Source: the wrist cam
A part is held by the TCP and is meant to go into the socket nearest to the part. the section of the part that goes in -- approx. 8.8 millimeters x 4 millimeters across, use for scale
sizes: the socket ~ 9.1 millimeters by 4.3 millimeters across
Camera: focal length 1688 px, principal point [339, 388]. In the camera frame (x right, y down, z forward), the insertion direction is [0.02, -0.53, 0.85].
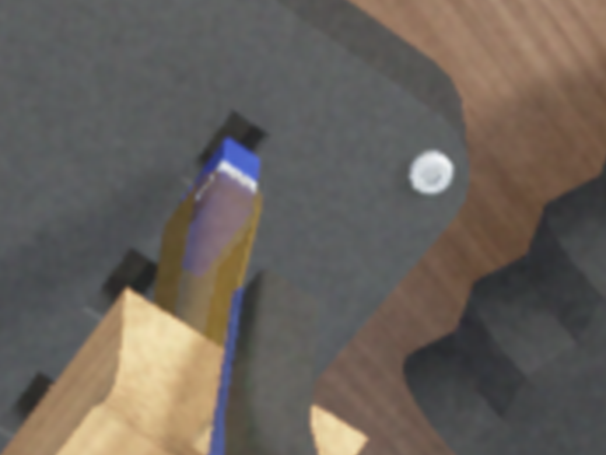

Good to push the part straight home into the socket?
Yes. It's lined up and straight, so push it straight in.
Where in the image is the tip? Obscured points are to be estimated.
[219, 178]
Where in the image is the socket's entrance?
[224, 157]
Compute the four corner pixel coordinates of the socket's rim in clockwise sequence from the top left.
[231, 113], [265, 136], [217, 199], [183, 177]
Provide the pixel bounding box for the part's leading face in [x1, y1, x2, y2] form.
[182, 138, 257, 218]
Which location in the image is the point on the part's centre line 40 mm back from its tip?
[179, 382]
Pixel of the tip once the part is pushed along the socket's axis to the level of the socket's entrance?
[223, 157]
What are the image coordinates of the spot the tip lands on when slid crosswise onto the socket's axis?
[220, 178]
